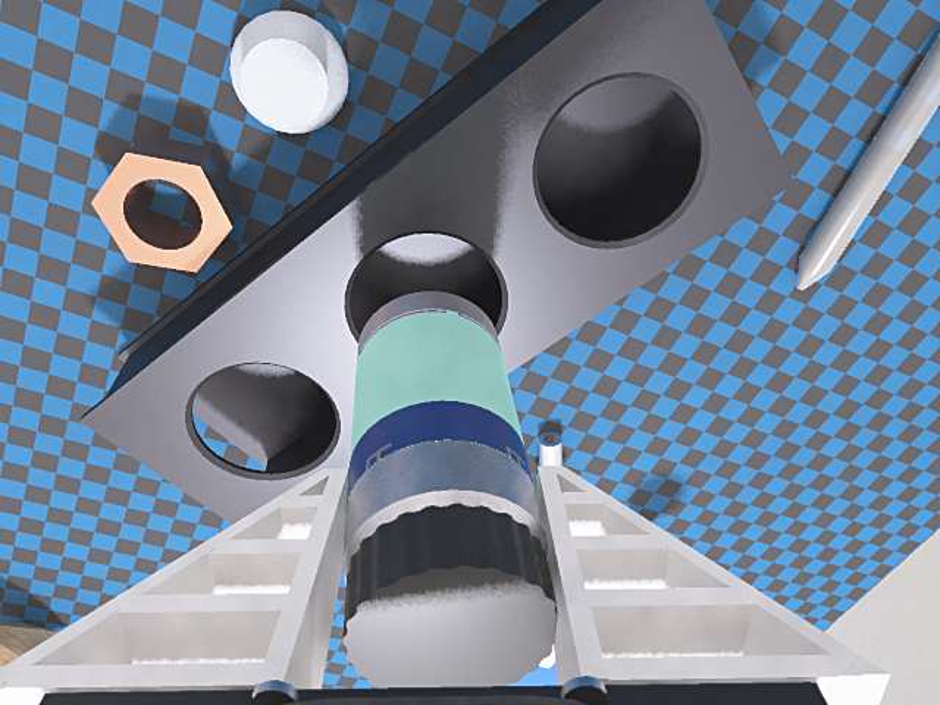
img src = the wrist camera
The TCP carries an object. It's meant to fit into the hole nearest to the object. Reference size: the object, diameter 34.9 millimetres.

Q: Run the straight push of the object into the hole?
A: Yes. It's lined up and straight, so guide it straight in.
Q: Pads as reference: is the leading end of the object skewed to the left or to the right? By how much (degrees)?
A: 5 degrees left
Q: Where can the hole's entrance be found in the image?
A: (427, 307)
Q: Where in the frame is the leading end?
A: (428, 349)
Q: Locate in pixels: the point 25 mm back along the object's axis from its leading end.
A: (434, 411)
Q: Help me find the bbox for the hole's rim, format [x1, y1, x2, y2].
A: [349, 235, 503, 370]
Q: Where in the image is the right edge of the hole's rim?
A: (503, 300)
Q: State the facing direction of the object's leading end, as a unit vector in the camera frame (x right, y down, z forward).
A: [-0.10, -0.55, 0.83]
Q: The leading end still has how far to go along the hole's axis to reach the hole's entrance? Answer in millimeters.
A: 23.5 mm
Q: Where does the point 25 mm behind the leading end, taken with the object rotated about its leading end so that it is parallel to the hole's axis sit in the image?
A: (434, 411)
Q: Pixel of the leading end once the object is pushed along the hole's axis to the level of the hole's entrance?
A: (424, 303)
